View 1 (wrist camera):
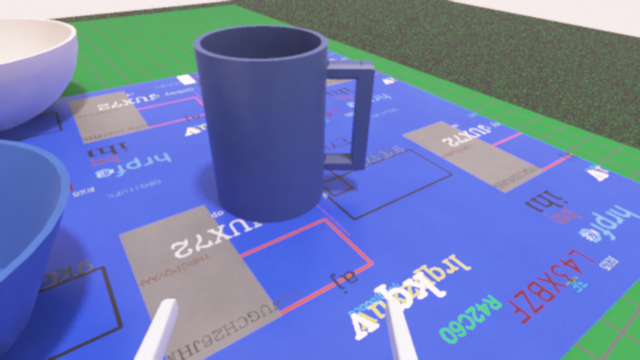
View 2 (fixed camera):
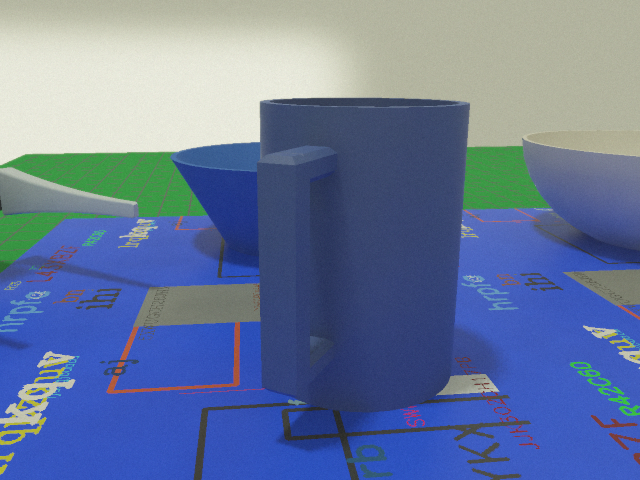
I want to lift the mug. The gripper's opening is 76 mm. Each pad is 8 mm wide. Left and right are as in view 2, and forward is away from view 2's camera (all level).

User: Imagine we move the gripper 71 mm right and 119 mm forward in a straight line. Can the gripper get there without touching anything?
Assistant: No
